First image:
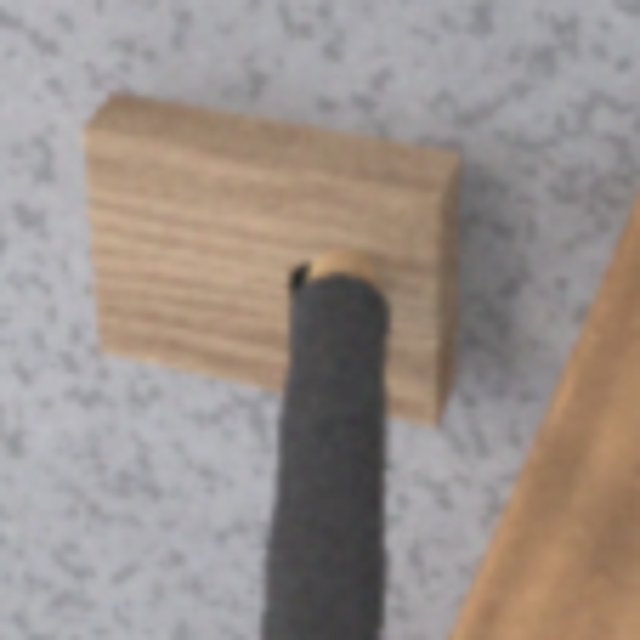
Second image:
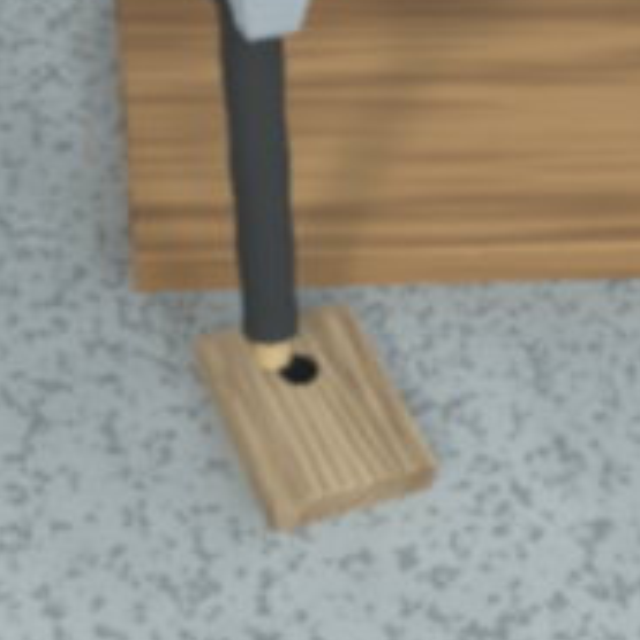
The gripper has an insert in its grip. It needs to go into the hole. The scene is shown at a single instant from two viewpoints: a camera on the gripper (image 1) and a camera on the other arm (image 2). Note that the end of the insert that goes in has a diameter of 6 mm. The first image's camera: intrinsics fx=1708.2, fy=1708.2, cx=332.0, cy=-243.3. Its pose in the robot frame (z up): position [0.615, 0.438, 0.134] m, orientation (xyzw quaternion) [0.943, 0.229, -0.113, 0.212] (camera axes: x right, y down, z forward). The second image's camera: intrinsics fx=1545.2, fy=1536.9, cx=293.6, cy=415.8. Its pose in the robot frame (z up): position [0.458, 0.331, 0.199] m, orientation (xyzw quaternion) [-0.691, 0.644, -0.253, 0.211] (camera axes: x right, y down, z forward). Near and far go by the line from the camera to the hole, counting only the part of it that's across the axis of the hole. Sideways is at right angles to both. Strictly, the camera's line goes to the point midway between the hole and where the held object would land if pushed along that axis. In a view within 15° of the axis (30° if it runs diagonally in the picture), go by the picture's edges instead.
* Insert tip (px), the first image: [341, 273]
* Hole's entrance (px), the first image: [320, 291]
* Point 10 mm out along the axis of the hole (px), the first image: [286, 360]
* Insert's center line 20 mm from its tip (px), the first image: [333, 424]
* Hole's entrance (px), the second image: [298, 369]
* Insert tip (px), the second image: [273, 359]
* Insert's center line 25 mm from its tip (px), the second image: [263, 226]
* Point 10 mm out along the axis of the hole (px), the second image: [303, 328]
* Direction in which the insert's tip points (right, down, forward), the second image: [0.05, 0.79, 0.61]
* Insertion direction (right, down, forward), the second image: [-0.08, 0.62, 0.78]
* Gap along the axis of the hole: 1.1 mm
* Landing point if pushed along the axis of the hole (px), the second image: [272, 363]
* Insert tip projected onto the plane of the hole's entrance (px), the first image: [345, 266]
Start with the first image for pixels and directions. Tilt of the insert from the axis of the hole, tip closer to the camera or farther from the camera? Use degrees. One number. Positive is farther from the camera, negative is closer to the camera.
7
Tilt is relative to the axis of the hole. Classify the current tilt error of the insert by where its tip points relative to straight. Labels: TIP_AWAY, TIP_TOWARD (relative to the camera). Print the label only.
TIP_AWAY
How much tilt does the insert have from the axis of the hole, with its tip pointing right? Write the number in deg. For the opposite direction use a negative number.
-14
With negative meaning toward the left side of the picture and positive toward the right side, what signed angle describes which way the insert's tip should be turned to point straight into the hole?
+14°
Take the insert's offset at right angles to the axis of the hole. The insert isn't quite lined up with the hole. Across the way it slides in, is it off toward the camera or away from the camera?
toward
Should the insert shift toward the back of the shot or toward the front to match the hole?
Toward the back
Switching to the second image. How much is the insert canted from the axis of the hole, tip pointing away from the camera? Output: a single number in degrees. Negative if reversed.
-14
